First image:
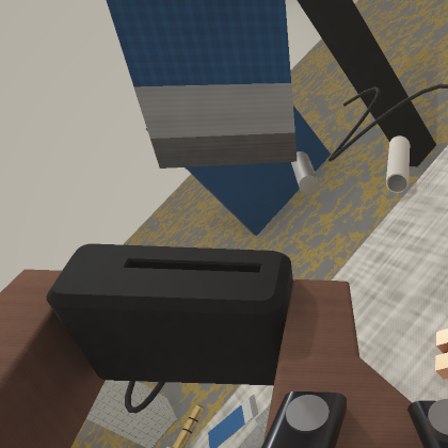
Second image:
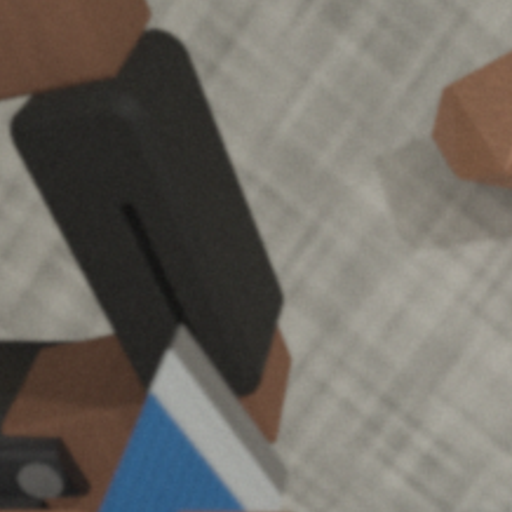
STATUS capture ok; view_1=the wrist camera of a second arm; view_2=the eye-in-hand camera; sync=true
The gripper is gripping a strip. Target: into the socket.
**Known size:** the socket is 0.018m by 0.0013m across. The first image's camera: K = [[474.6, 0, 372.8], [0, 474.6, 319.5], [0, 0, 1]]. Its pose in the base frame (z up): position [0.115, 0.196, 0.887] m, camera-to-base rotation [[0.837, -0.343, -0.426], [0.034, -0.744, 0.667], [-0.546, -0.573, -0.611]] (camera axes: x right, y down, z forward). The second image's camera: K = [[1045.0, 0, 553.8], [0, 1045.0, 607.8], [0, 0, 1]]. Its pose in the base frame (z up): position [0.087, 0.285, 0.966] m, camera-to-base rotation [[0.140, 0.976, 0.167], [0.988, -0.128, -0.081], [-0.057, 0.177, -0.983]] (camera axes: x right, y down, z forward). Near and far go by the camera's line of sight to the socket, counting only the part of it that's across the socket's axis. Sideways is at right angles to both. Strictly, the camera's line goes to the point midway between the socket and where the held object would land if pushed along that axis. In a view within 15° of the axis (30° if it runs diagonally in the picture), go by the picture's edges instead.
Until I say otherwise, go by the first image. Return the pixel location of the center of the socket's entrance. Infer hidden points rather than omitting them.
(194,265)

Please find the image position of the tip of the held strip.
(230,164)

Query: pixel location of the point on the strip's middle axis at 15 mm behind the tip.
(205,35)

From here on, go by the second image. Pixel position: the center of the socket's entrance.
(168,296)

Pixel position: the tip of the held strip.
(236,402)

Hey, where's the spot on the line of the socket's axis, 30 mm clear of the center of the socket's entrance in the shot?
(78,495)

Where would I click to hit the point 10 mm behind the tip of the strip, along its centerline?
(214,472)

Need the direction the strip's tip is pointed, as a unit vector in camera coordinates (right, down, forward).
[-0.02, -0.72, 0.69]

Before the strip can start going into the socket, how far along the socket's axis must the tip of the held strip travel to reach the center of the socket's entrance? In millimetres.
11.6 mm

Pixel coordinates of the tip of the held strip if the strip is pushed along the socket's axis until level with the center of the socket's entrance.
(257,335)

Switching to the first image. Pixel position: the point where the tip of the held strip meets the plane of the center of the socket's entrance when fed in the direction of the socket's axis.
(244,235)

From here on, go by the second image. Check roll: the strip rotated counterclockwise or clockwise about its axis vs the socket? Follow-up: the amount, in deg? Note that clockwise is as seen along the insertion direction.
Counterclockwise, 11 deg

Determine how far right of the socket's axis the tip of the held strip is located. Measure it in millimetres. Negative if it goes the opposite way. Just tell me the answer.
8.8

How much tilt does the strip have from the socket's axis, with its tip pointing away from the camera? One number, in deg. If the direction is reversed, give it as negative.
-1

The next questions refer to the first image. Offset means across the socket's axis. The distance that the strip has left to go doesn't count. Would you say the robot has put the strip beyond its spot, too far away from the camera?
Yes

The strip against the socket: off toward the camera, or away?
away
